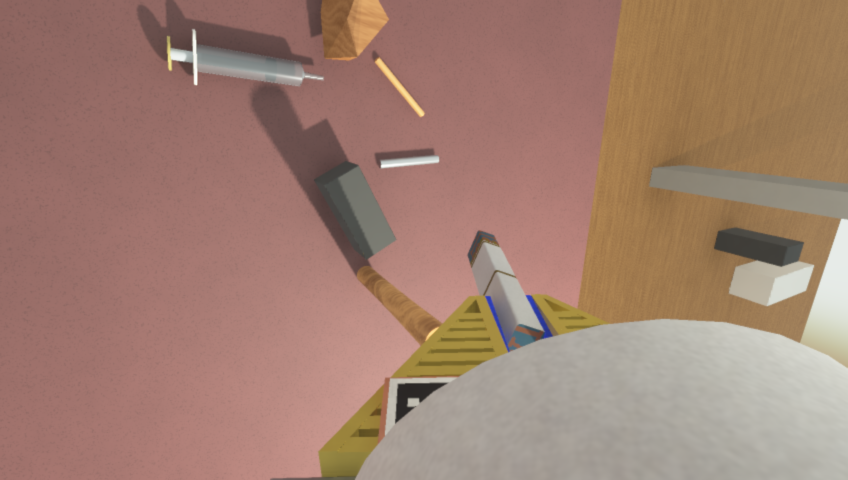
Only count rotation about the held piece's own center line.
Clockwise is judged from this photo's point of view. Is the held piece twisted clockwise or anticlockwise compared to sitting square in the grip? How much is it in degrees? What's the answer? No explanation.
clockwise, 21 deg
